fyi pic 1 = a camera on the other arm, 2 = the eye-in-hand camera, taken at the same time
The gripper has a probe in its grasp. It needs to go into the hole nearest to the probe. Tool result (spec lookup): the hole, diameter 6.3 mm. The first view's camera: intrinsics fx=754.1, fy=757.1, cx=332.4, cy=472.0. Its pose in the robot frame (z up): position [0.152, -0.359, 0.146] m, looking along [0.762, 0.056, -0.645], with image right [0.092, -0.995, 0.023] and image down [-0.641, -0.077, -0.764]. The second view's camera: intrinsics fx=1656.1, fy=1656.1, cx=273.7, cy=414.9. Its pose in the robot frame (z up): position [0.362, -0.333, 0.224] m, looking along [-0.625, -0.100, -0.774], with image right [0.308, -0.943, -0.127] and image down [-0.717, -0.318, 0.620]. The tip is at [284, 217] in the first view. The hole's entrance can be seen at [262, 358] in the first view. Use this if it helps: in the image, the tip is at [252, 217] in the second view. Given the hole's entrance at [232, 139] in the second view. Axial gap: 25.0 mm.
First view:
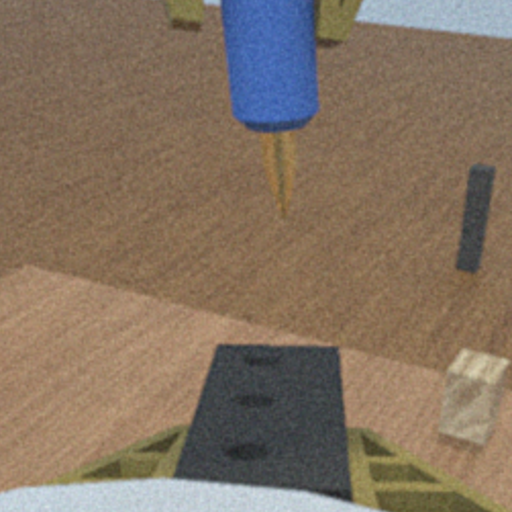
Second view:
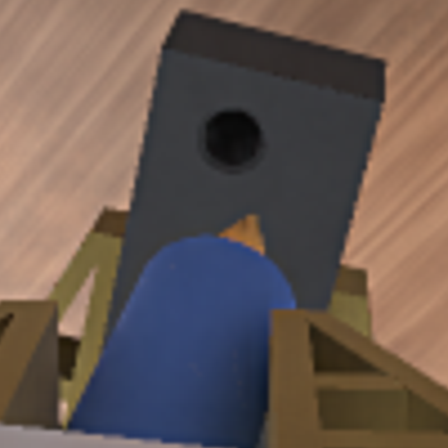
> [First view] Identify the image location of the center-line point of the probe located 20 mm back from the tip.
[274, 88]
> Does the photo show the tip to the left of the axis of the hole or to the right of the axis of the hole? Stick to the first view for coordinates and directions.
right
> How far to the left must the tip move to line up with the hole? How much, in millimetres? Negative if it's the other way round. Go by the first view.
4
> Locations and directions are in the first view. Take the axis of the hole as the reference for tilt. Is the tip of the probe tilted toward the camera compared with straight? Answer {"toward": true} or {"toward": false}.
{"toward": false}
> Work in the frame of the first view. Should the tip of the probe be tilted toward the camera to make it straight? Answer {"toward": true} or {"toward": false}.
{"toward": true}
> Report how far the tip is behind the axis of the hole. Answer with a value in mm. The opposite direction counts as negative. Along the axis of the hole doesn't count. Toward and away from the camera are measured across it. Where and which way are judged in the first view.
2
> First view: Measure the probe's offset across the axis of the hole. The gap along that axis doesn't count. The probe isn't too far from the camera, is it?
Yes, it is.
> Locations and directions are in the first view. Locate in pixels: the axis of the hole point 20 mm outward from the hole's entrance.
[260, 248]
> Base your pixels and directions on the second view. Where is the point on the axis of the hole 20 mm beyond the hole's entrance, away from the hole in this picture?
[211, 206]
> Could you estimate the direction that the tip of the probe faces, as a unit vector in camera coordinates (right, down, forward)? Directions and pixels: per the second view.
[0.18, -0.56, 0.81]
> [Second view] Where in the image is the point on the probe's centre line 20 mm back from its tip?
[207, 329]
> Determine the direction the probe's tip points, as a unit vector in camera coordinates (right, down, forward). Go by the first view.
[0.04, 0.80, 0.60]
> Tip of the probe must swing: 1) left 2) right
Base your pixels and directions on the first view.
1
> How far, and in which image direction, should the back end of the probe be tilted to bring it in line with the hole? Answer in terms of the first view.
5° to the right
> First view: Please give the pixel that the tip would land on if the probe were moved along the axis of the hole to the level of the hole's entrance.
[284, 355]
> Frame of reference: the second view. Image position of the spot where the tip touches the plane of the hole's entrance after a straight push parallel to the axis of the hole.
[273, 132]
